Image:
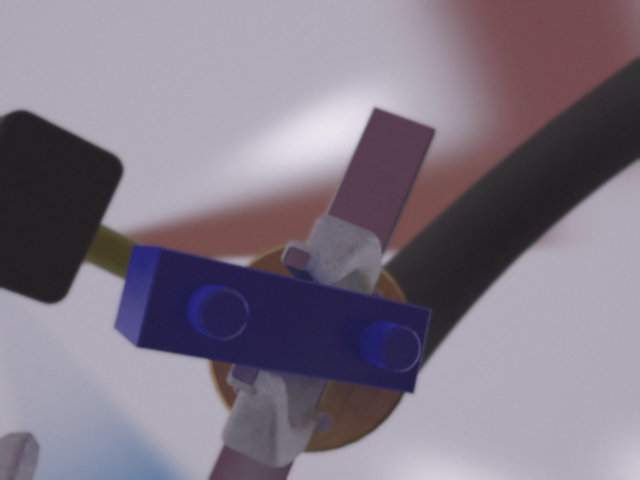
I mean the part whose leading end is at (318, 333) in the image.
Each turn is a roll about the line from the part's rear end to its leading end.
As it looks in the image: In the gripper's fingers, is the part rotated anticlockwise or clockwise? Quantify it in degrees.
Anticlockwise, 12.6°
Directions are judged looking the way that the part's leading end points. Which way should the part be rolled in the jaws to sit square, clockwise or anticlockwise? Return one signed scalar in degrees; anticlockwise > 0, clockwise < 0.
12.6
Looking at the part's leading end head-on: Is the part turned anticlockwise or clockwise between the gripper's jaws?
Anticlockwise
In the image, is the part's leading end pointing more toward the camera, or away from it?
Toward
